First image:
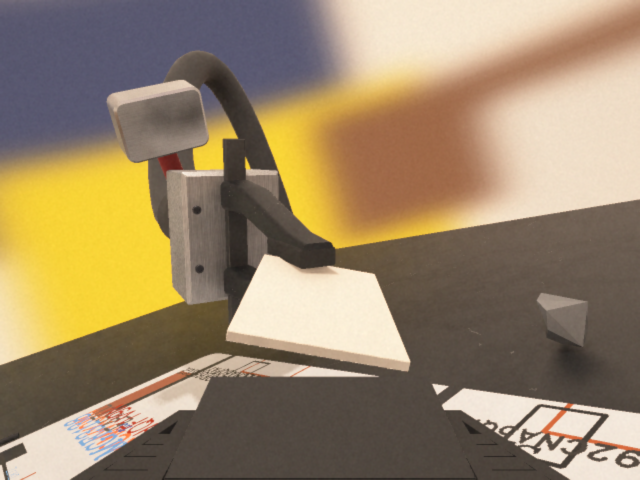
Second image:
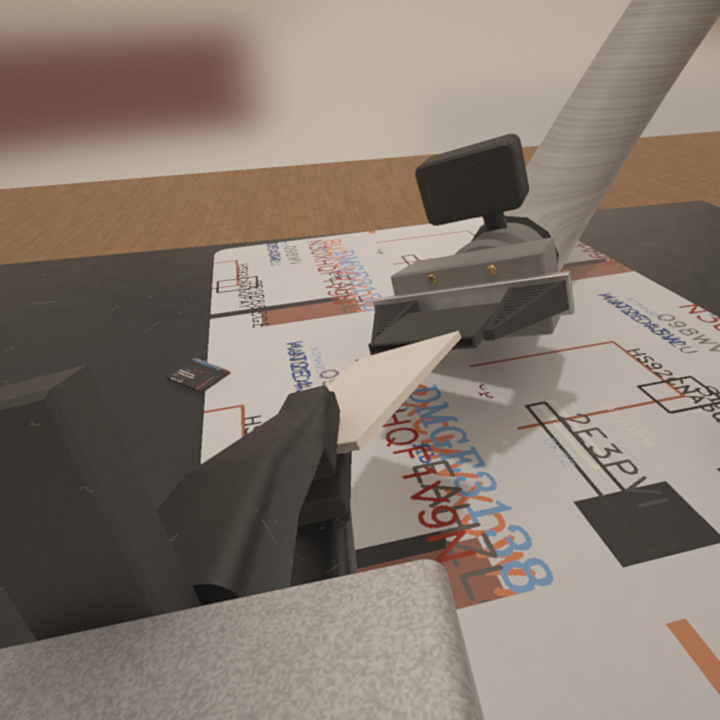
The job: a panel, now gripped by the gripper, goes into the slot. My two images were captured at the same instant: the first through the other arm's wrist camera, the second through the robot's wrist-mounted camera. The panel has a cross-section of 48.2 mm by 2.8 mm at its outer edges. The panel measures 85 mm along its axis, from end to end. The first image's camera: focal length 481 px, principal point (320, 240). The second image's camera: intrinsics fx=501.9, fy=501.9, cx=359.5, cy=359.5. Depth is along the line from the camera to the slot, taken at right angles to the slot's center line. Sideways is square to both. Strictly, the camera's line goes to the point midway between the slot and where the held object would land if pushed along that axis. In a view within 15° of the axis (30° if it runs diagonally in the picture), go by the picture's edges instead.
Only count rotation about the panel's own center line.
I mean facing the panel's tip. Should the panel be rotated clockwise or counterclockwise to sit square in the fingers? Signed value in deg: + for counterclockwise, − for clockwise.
10
